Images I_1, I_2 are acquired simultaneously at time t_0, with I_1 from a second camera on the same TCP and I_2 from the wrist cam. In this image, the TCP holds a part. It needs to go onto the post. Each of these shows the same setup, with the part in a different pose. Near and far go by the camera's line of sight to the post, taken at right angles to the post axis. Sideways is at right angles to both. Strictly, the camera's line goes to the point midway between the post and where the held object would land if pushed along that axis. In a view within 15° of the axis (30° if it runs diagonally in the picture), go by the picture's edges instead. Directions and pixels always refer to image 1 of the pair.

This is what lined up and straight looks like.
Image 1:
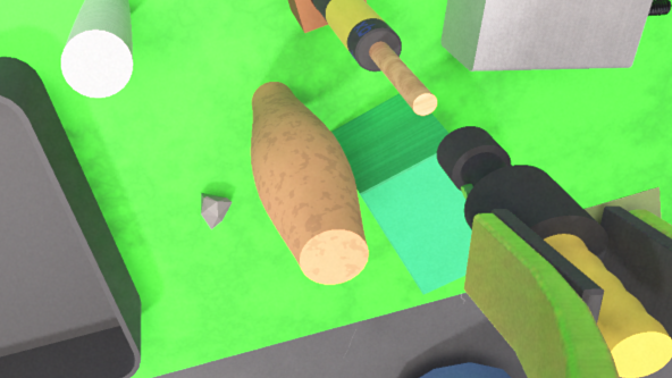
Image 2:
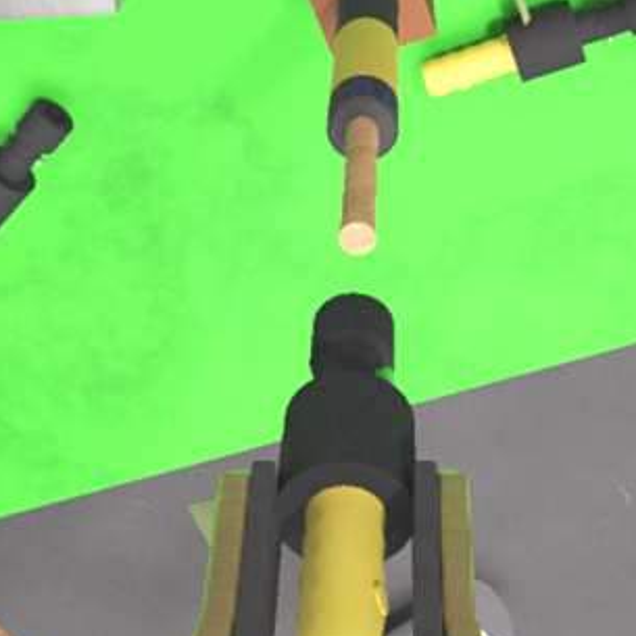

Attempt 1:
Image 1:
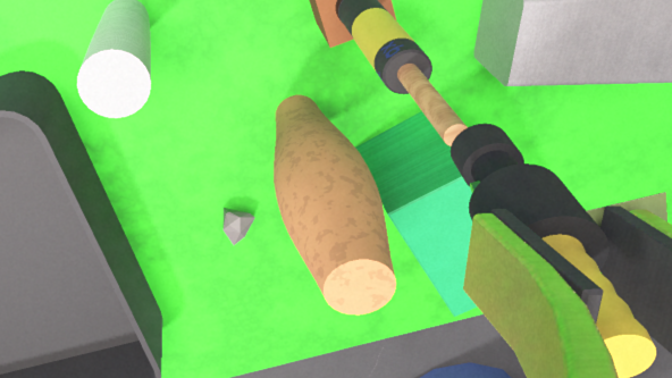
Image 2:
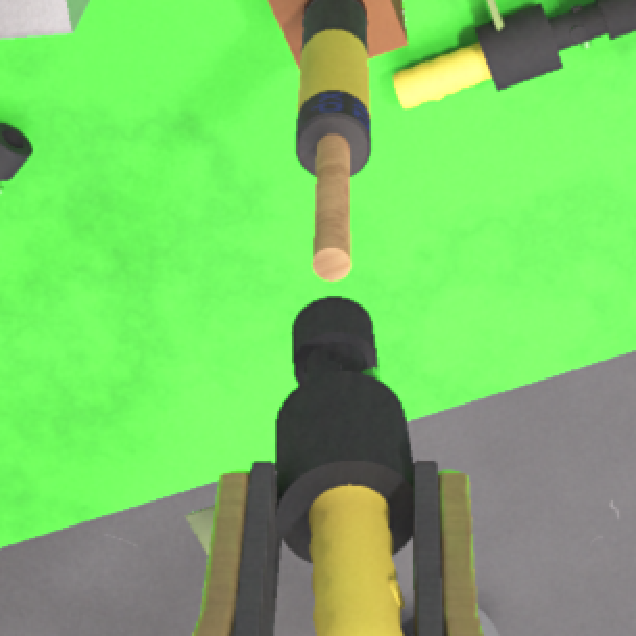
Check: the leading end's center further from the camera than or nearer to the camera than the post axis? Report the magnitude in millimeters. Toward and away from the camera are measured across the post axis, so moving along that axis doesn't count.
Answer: 2.4 mm nearer
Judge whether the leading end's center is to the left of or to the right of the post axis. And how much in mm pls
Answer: 1.9 mm right
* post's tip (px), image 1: (456, 135)
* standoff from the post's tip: 10.9 mm

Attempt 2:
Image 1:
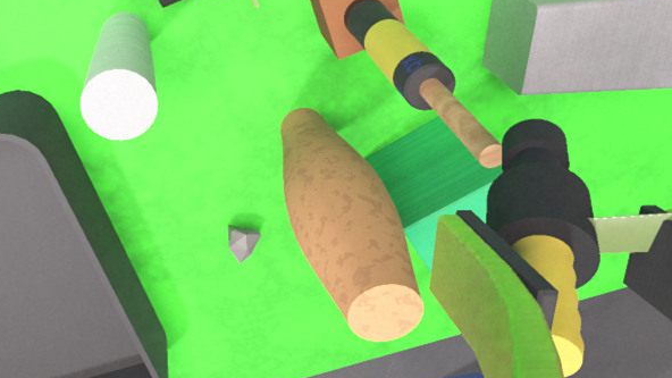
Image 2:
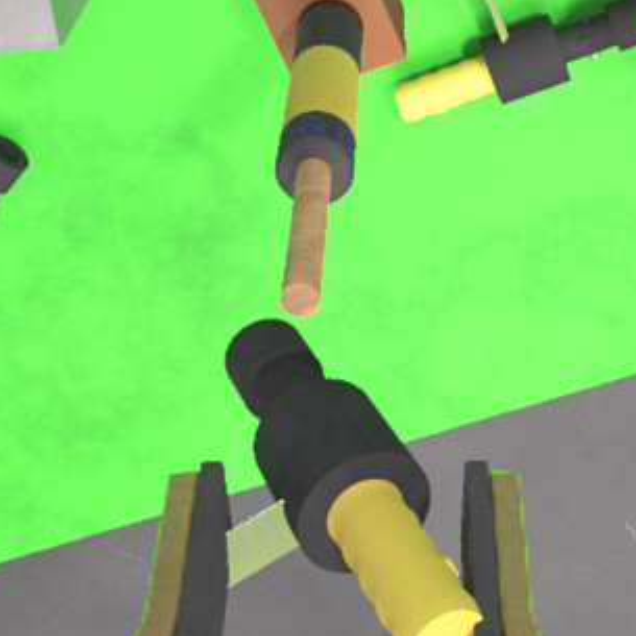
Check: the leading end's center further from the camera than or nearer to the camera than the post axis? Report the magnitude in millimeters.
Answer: 0.3 mm nearer
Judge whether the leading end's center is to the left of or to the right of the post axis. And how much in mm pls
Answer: 6.9 mm right
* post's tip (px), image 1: (493, 156)
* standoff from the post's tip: 4.4 mm

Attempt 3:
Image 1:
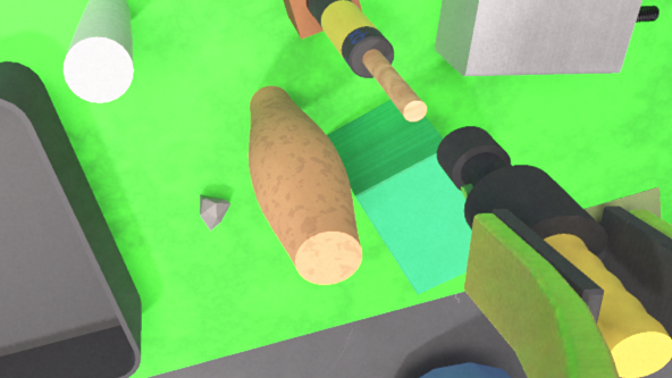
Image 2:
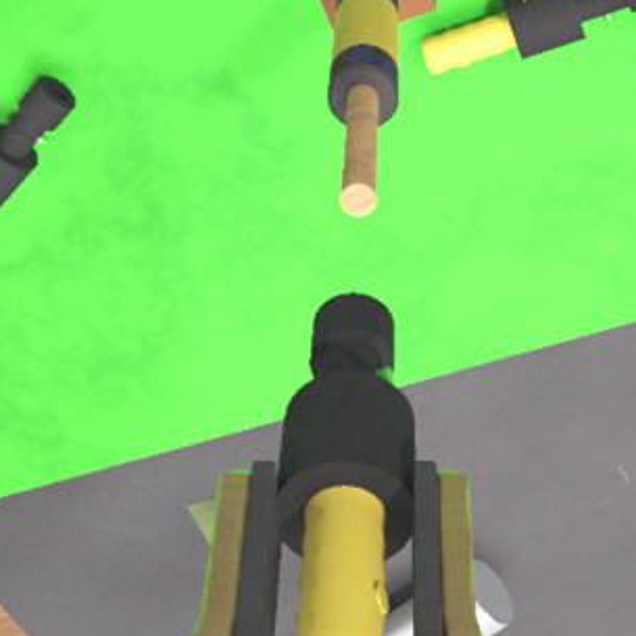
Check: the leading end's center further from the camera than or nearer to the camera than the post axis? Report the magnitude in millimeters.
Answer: 2.8 mm nearer
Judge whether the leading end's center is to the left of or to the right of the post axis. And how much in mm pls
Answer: 2.5 mm right
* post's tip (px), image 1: (415, 111)
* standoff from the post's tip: 26.2 mm
